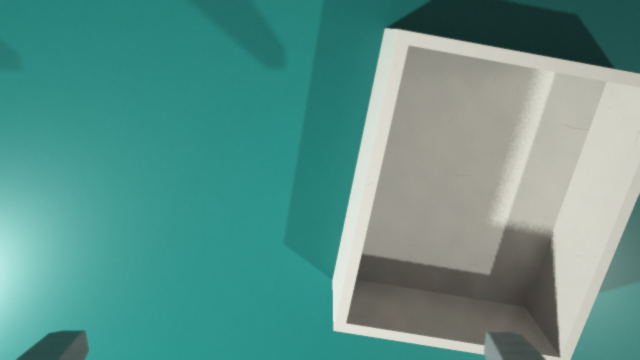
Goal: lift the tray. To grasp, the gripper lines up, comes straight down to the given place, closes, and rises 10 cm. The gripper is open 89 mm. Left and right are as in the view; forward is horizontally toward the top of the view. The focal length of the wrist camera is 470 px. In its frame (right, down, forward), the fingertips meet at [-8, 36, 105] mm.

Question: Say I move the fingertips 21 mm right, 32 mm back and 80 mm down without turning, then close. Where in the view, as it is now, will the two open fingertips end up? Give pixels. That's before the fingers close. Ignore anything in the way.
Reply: [245, 283] and [465, 283]

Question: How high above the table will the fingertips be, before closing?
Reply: 18 mm

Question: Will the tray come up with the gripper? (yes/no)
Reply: yes

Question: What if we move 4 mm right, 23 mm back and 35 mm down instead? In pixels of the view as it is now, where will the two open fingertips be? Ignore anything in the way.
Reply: [165, 331] and [451, 331]
